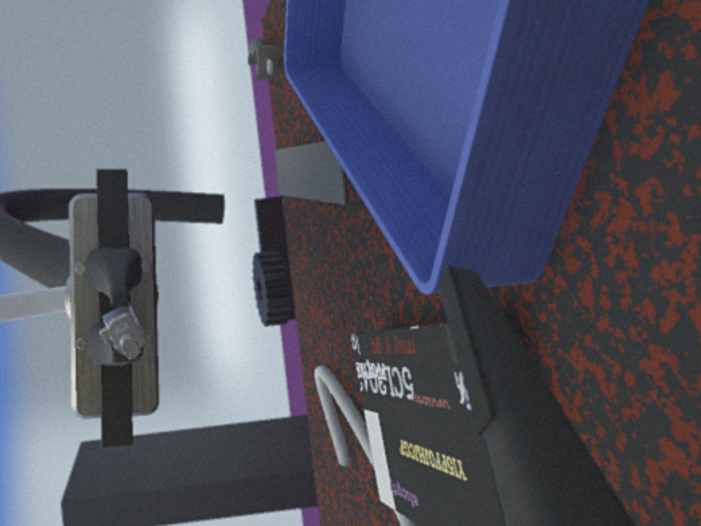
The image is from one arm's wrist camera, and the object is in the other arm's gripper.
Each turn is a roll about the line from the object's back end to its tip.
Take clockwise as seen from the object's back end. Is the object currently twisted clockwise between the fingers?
yes
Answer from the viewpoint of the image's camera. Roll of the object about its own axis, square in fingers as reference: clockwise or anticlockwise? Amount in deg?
26 deg anticlockwise
